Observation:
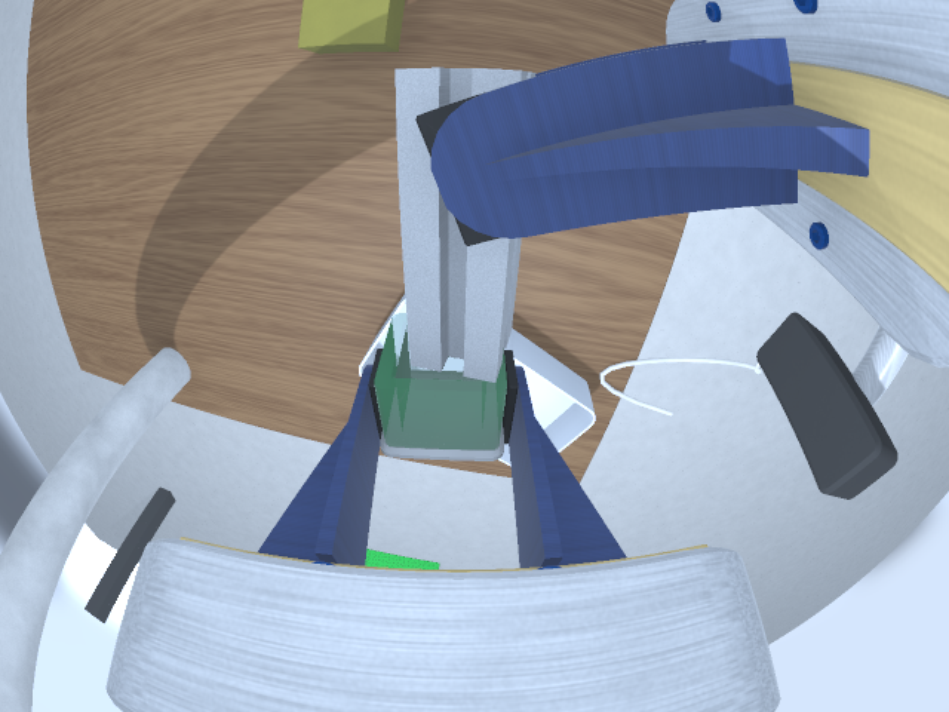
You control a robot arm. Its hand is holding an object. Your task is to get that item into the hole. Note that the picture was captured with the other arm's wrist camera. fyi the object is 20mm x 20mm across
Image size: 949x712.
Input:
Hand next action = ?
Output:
Roll the object 14 degrees counterclockwise, as seen from its tail end. Shift the object 5.0 mm left. Then slide it straight in.
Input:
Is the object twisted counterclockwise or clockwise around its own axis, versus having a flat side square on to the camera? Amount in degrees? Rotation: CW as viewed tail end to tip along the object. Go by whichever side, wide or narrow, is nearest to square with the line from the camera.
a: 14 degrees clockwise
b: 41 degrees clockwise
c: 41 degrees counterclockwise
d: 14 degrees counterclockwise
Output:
a
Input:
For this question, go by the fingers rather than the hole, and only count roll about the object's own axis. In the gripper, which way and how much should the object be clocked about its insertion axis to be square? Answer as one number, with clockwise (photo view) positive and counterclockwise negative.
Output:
-9°
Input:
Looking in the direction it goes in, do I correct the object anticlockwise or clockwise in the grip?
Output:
anticlockwise
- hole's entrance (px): (443, 347)
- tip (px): (464, 347)
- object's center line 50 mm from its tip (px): (470, 135)
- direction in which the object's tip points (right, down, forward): [-0.02, 0.76, 0.65]
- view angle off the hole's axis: 51 degrees
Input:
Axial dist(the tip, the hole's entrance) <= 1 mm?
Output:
yes
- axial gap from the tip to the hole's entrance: 0.3 mm
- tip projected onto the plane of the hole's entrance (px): (463, 348)
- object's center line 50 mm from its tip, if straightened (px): (470, 134)
